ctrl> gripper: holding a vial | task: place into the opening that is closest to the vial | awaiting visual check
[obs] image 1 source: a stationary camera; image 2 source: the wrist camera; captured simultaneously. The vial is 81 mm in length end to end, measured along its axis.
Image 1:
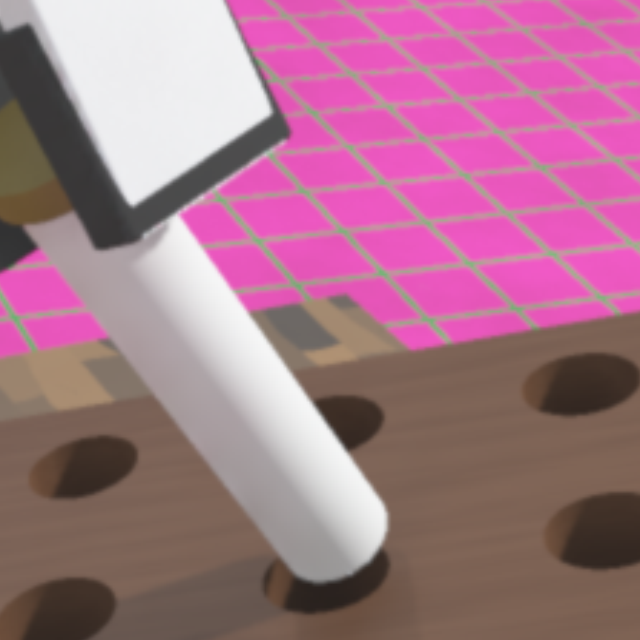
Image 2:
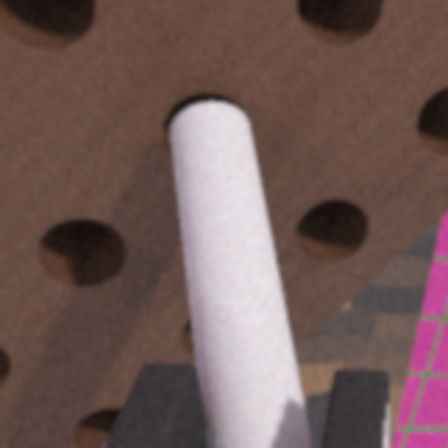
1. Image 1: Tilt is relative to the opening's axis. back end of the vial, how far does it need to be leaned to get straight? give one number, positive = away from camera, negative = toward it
+14°

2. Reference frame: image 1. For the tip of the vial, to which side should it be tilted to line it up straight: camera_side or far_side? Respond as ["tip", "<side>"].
["tip", "camera_side"]

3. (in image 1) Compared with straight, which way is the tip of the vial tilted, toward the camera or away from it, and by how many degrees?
Away from the camera, 14°

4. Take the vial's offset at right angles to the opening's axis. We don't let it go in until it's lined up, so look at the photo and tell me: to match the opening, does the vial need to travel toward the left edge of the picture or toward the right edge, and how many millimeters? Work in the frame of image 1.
Toward the left edge, 2.8 mm

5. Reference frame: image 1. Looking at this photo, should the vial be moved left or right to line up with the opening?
It should be moved left.

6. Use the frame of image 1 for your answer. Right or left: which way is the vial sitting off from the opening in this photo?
right

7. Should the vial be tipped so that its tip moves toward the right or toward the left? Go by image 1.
Its tip should move toward the left.

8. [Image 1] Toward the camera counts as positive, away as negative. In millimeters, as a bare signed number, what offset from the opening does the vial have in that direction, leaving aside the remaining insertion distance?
-1.6

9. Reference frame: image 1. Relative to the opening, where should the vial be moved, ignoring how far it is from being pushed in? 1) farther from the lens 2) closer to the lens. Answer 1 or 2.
2

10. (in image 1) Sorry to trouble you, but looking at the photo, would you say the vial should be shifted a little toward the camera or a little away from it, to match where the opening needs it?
toward
